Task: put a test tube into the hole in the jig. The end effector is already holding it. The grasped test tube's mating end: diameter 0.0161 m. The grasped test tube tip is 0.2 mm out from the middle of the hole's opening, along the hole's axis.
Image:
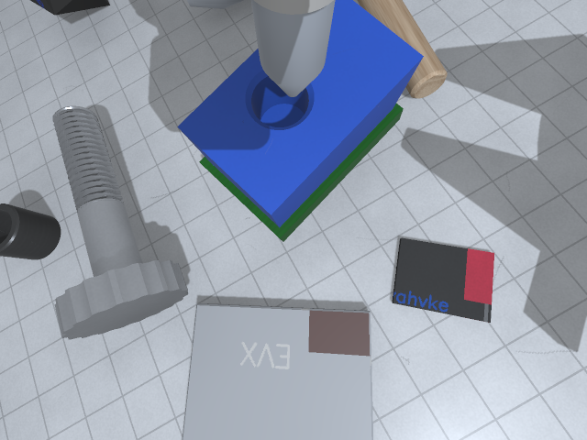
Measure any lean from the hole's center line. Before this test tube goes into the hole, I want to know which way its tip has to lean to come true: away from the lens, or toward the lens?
Away from the lens

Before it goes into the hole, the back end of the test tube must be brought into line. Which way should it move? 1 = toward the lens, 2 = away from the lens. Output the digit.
1

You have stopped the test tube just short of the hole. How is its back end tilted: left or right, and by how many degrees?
Right, 2°

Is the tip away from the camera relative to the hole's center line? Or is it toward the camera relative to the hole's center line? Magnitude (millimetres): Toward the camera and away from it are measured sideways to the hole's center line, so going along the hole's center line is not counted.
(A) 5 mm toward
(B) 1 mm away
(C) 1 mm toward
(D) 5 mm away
B

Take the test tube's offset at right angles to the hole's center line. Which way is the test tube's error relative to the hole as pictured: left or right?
Right

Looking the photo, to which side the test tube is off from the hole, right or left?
Right
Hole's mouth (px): (279, 97)
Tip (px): (292, 90)
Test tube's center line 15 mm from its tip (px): (292, 54)
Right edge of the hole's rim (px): (308, 94)
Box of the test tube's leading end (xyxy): [285, 84, 299, 97]
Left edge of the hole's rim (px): (250, 100)
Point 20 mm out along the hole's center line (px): (272, 49)
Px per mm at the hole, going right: 3.4
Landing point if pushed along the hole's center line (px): (292, 91)
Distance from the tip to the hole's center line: 4 mm
